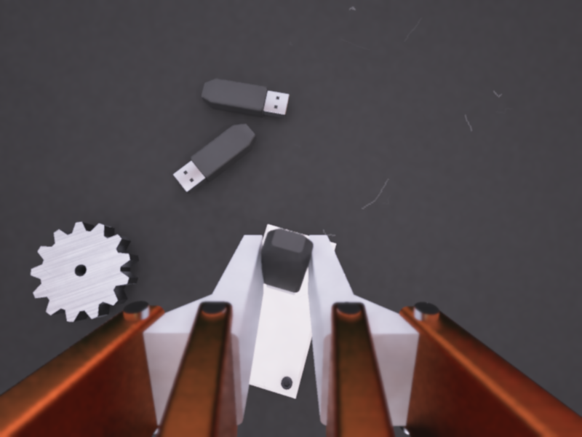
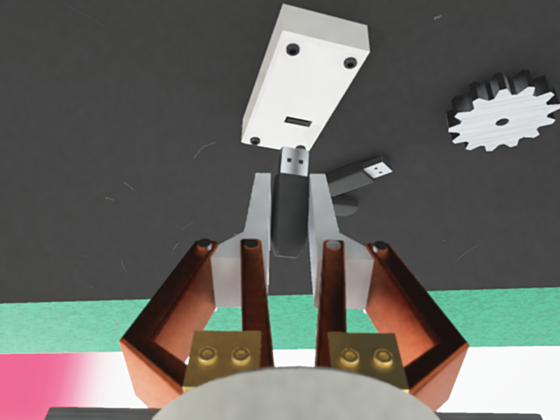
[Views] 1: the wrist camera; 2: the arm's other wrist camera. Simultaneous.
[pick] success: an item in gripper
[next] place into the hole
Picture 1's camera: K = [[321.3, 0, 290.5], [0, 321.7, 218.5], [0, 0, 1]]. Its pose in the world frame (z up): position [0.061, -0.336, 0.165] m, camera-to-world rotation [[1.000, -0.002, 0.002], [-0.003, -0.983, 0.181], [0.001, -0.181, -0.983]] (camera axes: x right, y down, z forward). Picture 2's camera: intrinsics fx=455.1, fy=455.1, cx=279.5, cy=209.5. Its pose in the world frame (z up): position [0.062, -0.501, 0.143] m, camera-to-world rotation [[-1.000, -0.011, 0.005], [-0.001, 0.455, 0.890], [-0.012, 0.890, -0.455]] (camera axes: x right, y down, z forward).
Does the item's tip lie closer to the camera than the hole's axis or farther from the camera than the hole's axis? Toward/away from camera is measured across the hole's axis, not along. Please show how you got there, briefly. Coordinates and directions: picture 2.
Leading end at (294, 149), hole at (298, 121)
Gap along the axis ≈ 15.9 mm
Pushed straight in, it lands at (294, 119)
Its miss has a component of 2.0 px closer to the camera
Scale that way ≈ 1.41 px/mm
Offset = 2.0 / 1.41 = 1.4 mm
Final answer: Closer

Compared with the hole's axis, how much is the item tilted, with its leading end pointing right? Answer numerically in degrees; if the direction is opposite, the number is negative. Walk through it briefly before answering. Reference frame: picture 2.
Leading end at (294, 149)
30 mm back along its center line: (289, 218)
If it were straight, that would be at (294, 211)
The difference has a component of 5.7 px left
At about 2.45 px/mm, that's 5.7 / 2.45 = 2.3 mm
Its back end leans asin(2.3 / 30) = 4° that way, so its leading end points right
Final answer: 4

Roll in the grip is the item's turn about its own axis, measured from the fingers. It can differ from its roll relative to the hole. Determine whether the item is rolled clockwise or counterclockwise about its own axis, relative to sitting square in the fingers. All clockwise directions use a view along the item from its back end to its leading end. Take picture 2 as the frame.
Clockwise

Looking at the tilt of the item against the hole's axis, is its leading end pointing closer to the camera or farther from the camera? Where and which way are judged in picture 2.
Closer
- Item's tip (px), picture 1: (281, 286)
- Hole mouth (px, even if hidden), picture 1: (279, 282)
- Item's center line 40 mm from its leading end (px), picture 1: (287, 248)
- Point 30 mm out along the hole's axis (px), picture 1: (276, 283)
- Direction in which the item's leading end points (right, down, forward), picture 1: [-0.07, 0.47, 0.88]
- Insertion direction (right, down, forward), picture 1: [0.00, 0.18, 0.98]
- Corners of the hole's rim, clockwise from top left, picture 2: (286, 115), (312, 121), (309, 127), (283, 122)
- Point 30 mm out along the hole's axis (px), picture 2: (298, 179)
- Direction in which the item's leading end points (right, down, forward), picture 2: [0.08, -0.98, 0.17]
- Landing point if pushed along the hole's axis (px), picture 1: (282, 285)

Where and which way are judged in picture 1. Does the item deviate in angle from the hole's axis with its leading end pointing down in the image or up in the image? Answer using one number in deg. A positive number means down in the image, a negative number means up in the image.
17

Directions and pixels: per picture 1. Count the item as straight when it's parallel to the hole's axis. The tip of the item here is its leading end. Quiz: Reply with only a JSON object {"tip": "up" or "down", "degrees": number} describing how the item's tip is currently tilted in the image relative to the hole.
{"tip": "down", "degrees": 17}

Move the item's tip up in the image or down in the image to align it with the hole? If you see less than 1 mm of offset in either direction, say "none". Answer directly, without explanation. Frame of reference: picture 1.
Up
